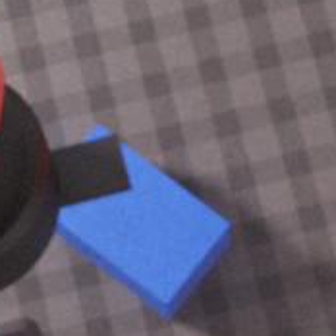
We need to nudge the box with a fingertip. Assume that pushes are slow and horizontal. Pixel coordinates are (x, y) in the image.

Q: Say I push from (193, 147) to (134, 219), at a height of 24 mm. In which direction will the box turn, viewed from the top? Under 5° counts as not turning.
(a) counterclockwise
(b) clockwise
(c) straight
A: c
